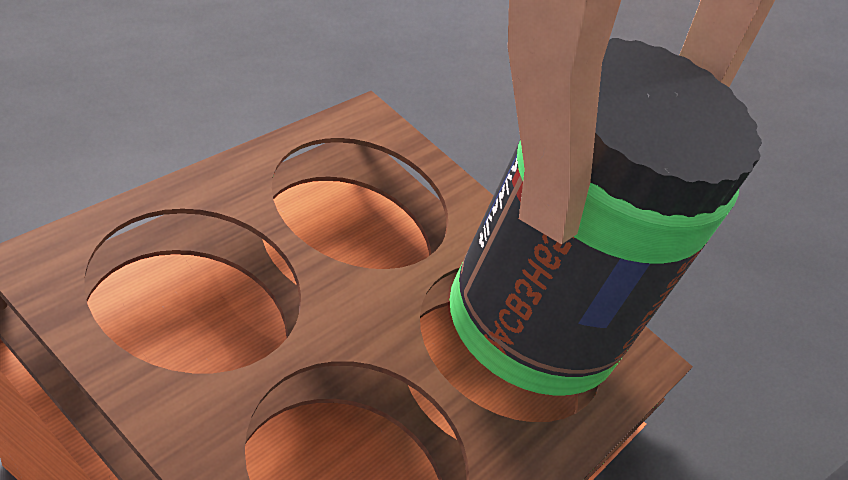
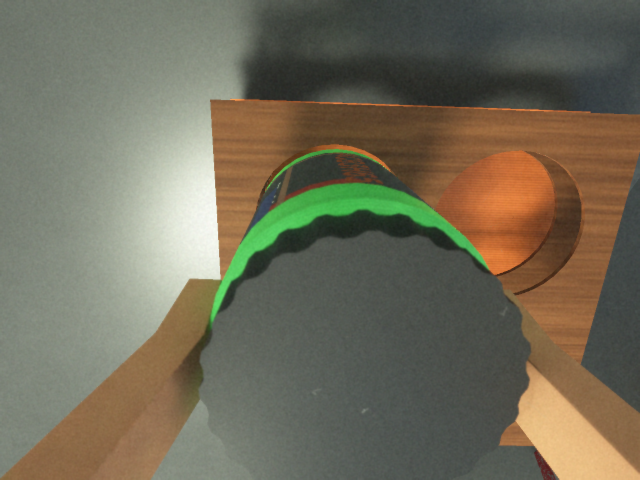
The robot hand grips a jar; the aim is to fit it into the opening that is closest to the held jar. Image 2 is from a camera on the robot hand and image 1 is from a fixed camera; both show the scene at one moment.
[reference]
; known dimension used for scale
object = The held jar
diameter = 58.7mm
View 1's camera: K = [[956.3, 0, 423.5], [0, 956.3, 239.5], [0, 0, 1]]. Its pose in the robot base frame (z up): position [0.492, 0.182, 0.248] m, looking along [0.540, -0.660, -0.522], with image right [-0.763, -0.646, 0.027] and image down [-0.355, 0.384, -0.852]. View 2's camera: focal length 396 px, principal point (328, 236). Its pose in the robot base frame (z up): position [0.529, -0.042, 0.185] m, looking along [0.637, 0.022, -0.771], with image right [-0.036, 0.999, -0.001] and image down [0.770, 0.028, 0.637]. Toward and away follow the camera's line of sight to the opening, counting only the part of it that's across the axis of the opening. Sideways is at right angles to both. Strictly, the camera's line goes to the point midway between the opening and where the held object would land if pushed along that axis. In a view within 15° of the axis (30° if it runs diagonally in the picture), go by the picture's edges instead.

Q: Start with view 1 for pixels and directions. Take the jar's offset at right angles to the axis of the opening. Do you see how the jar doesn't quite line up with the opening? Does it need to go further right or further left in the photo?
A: It needs to go further left.
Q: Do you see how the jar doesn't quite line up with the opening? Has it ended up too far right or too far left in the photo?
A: It's ended up too far right.
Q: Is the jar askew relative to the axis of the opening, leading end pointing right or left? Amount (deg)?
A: right, 0.8°
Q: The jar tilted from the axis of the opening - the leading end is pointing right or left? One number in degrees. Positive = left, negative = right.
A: -0.8
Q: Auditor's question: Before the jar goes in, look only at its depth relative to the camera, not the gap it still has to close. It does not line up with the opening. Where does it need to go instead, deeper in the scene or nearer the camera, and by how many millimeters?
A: Deeper in the scene, 0.8 mm
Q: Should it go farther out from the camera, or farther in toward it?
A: Farther out from the camera, 0.8 mm.
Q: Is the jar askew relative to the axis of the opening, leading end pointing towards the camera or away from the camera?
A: away
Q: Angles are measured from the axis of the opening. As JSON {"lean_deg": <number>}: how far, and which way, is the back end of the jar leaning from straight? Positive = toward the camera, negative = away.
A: {"lean_deg": 1.9}
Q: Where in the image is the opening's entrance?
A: (513, 337)
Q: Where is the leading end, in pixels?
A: (533, 322)
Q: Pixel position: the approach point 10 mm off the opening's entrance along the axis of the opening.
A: (524, 319)
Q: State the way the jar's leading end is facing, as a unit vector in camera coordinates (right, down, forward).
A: [-0.27, 0.66, 0.70]
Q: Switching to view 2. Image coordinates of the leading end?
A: (334, 224)
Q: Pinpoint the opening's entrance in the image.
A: (333, 223)
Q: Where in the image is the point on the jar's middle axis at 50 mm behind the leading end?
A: (345, 279)
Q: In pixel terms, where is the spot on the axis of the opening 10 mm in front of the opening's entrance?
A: (333, 230)
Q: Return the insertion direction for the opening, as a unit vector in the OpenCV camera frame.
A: [-0.01, -0.32, 0.95]
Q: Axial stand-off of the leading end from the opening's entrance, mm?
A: 12.2 mm
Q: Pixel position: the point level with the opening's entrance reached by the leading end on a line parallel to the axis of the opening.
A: (333, 216)
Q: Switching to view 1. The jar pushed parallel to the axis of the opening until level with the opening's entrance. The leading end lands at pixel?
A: (520, 344)
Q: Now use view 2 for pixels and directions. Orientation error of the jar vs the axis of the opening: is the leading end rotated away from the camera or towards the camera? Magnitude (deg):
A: towards, 0.5°
